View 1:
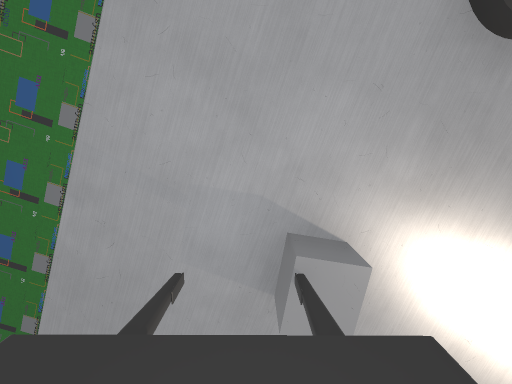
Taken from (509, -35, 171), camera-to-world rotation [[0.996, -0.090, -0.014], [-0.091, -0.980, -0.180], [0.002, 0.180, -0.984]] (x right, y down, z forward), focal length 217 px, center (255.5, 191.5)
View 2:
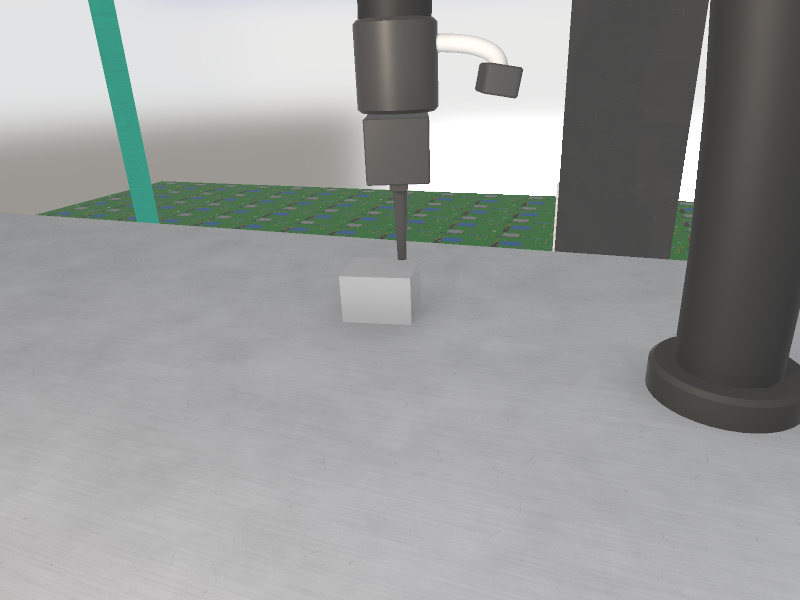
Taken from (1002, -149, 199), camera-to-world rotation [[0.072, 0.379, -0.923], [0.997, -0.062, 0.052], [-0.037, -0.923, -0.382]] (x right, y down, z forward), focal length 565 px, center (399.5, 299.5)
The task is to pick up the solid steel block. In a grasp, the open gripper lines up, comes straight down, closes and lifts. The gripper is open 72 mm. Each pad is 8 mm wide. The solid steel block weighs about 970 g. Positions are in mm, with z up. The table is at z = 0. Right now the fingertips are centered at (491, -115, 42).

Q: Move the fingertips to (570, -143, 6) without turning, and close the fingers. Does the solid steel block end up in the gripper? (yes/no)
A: no

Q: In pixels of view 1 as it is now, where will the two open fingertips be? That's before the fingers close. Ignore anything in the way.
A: (297, 276) and (383, 276)
